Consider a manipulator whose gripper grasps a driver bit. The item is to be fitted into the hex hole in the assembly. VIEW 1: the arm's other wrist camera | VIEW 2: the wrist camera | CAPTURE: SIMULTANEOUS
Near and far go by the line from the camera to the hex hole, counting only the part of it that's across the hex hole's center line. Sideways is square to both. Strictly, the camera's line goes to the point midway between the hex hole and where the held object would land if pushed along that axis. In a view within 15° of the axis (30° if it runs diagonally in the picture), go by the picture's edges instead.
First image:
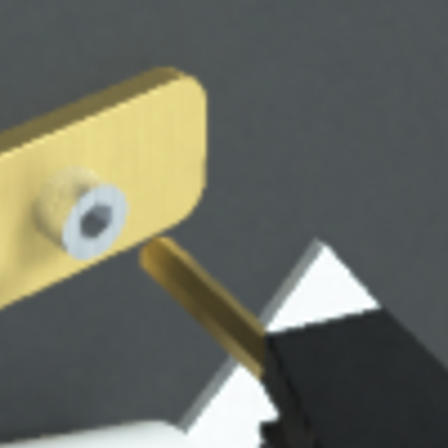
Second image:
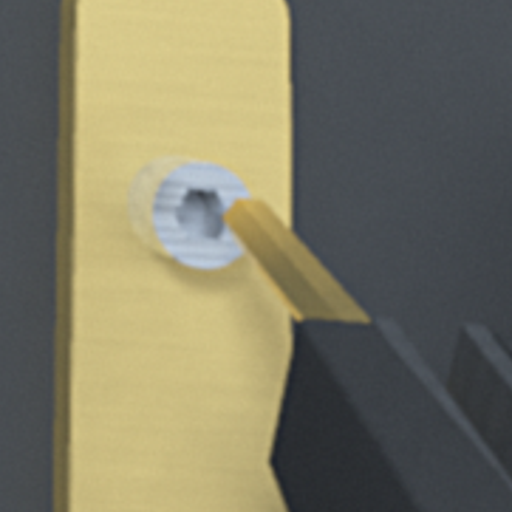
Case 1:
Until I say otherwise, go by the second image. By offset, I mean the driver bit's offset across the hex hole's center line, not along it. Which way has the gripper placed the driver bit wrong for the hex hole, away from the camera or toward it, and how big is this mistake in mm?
Toward the camera, 0.9 mm.
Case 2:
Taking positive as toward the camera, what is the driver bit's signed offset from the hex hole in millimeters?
+0.9 mm
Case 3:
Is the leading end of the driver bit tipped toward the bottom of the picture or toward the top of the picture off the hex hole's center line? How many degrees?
up, 16 degrees
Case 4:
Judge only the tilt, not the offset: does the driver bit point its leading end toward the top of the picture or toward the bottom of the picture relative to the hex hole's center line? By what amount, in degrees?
up, 16 degrees
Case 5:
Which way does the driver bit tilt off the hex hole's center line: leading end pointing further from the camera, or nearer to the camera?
further
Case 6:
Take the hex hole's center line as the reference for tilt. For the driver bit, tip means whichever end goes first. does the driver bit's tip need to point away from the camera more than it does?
no
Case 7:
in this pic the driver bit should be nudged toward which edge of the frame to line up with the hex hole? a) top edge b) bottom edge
b
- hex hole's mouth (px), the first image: [95, 223]
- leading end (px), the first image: [155, 251]
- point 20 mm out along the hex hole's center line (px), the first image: [190, 287]
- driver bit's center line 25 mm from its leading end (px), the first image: [244, 338]
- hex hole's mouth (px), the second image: [203, 215]
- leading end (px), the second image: [246, 218]
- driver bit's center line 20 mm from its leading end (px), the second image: [319, 305]
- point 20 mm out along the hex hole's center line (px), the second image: [293, 244]
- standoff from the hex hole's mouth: 11.5 mm
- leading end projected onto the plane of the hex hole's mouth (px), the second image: [198, 203]
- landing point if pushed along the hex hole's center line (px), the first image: [102, 216]
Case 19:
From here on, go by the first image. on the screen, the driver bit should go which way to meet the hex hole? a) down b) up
a
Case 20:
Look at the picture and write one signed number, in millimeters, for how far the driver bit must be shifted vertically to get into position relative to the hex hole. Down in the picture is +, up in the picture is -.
+1.3 mm
